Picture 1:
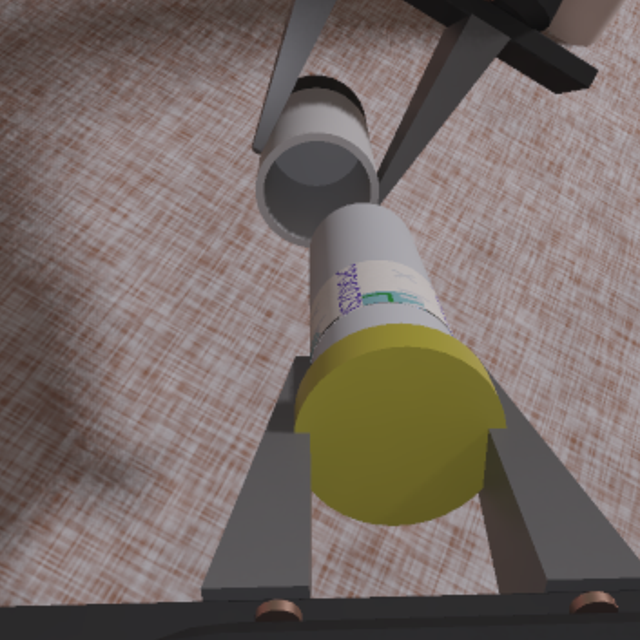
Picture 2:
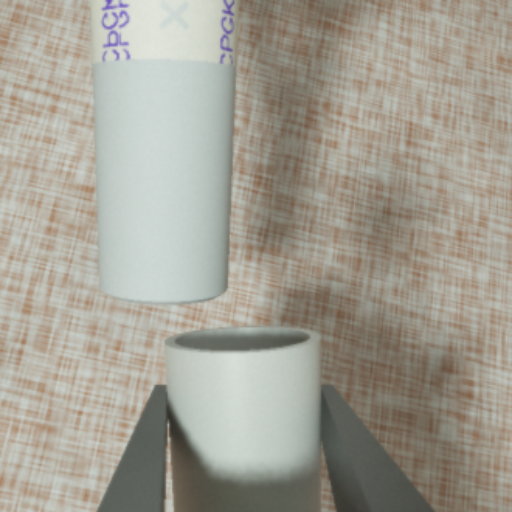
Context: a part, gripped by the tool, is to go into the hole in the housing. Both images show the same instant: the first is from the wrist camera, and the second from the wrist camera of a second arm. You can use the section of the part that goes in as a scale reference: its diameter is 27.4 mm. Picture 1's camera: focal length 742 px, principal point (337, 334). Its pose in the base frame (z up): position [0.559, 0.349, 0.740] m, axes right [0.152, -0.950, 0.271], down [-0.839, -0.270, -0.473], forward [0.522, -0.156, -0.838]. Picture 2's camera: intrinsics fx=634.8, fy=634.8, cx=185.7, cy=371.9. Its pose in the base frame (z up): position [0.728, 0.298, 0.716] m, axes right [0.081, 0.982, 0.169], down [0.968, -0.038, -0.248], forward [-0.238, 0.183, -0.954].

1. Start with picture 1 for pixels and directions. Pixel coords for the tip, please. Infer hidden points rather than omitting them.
(361, 253)

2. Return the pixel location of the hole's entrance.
(317, 193)

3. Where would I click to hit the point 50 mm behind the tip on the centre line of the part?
(378, 335)

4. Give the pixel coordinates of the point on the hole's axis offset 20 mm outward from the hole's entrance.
(318, 226)

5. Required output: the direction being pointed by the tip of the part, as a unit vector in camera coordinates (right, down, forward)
[-0.04, -0.43, 0.90]

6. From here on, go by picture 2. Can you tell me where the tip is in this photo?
(163, 291)

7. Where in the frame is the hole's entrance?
(241, 337)

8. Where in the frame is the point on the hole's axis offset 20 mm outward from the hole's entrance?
(238, 240)

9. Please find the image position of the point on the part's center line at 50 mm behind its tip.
(164, 29)

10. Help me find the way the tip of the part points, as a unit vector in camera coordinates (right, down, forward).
[-0.02, 0.94, 0.34]

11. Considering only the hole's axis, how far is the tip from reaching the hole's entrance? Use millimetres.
10.0 mm

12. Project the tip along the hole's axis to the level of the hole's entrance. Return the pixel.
(166, 337)

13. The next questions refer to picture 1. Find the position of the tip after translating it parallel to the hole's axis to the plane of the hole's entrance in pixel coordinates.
(359, 236)

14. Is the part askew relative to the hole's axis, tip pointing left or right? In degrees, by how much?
left, 1 deg

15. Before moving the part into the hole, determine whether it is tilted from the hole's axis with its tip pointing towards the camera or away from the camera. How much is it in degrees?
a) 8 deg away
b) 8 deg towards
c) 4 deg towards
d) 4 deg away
a

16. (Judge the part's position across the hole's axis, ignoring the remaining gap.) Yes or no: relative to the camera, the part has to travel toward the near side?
Yes

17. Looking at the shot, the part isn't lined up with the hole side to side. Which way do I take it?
Left

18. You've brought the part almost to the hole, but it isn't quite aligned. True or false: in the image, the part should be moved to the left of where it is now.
True
